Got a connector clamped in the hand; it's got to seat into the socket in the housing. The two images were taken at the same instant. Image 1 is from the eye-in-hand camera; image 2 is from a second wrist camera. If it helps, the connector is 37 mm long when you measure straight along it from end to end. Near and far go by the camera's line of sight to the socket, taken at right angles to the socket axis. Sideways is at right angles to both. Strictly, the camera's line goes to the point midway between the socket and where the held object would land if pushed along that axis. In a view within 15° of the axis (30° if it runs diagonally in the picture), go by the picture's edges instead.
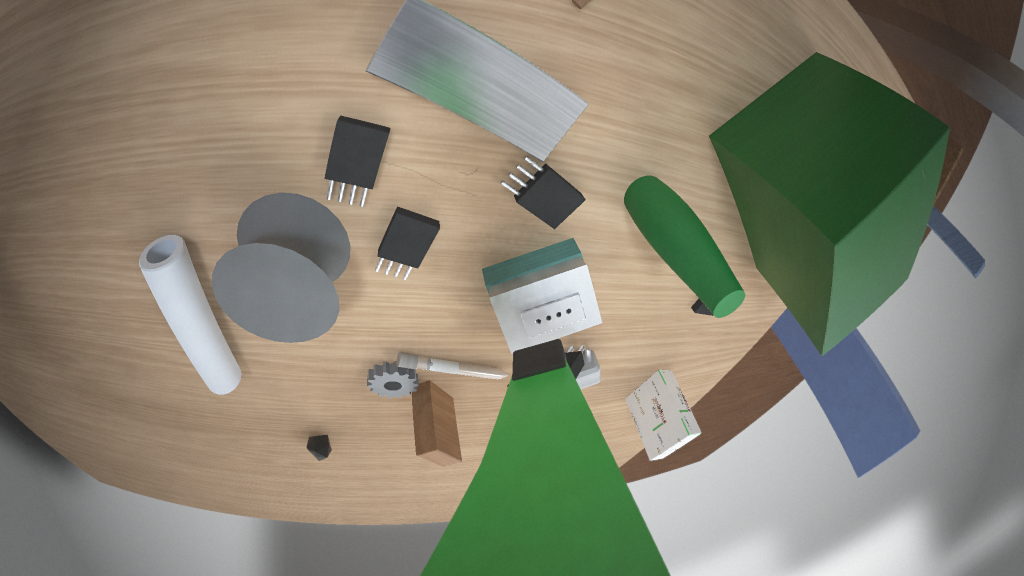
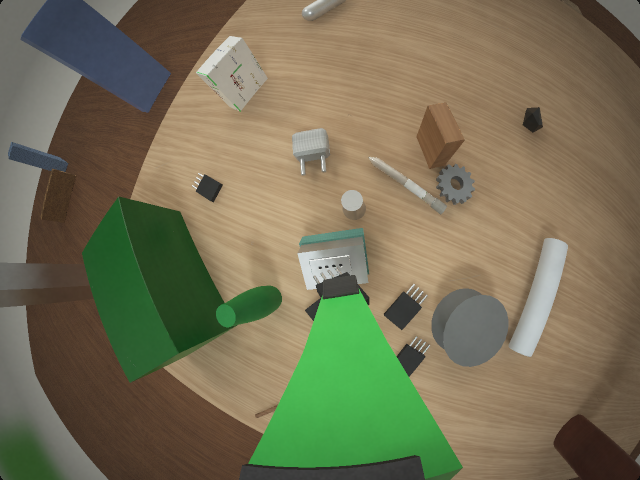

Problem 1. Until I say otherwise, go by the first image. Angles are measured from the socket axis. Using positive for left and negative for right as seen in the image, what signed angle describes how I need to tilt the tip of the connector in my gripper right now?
26°

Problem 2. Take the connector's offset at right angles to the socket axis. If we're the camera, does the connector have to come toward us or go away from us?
toward us

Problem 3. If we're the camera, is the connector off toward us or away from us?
away from us

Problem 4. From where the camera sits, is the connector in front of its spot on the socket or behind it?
behind

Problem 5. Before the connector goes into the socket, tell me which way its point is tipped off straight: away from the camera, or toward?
Away

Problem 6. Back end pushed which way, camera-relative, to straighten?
Away from the camera.
